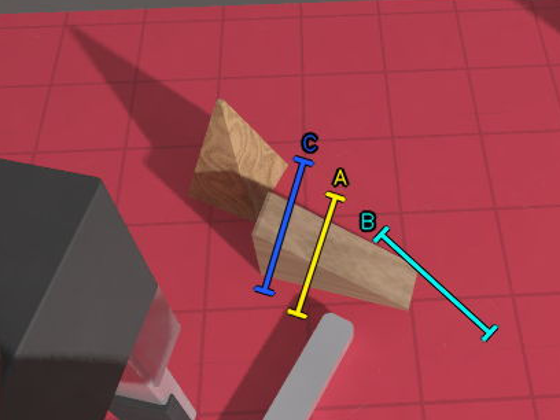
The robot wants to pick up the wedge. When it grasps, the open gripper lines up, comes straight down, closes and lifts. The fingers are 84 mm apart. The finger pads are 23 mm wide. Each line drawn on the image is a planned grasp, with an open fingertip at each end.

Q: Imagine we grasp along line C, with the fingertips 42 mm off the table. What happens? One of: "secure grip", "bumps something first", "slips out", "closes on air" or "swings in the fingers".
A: secure grip
